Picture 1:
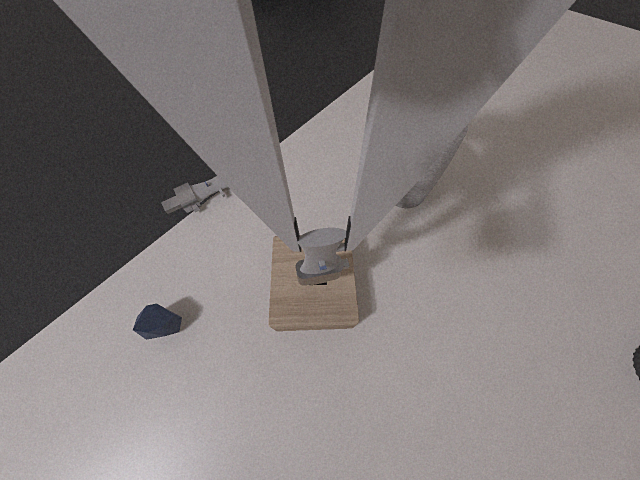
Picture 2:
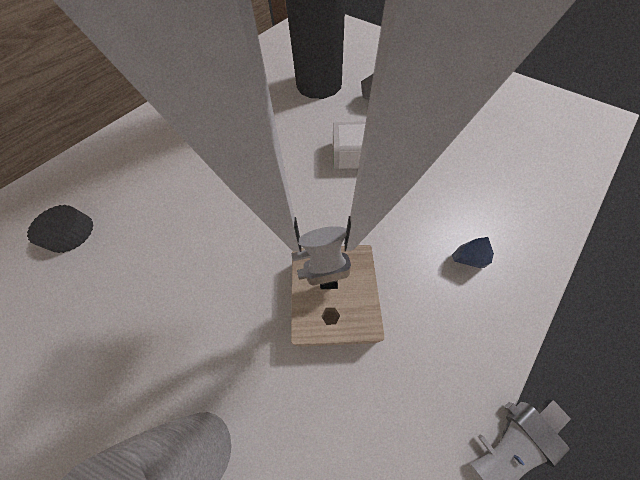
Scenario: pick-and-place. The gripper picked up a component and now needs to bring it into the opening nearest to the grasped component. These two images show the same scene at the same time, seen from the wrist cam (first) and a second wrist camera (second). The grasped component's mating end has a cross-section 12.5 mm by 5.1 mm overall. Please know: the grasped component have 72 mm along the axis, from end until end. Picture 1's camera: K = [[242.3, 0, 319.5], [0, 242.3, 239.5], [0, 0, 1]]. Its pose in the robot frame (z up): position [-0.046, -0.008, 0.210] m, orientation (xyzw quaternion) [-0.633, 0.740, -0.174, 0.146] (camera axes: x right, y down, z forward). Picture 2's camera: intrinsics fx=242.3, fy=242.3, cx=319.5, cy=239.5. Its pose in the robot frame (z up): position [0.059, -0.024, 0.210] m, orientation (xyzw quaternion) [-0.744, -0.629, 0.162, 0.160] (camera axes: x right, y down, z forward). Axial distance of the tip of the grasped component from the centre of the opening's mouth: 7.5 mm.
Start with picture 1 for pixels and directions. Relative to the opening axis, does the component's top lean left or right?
right
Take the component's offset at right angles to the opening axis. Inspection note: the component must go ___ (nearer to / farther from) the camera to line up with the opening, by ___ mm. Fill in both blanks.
Farther from, 1.9 mm
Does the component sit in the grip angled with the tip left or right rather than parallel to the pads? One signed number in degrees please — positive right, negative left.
-3
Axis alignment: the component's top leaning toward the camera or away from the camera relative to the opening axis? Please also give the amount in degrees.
0°
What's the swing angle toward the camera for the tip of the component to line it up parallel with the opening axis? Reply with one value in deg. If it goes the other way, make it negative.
0
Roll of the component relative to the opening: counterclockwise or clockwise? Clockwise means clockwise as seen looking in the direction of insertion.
counterclockwise
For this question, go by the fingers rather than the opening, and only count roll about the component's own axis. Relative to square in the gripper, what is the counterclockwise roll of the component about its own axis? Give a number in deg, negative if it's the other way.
11
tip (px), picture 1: (317, 280)
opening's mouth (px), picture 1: (318, 281)
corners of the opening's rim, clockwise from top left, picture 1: (309, 278), (326, 277), (326, 284), (309, 284)
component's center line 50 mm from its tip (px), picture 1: (320, 254)
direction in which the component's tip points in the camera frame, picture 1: [-0.04, 0.44, 0.90]
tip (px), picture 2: (329, 280)
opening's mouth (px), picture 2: (329, 285)
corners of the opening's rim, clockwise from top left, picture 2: (320, 282), (337, 281), (337, 288), (320, 289)
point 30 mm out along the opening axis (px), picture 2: (328, 272)
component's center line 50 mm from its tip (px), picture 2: (325, 254)
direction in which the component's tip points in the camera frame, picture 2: [0.07, 0.44, 0.89]
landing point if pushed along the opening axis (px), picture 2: (329, 282)
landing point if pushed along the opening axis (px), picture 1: (318, 283)
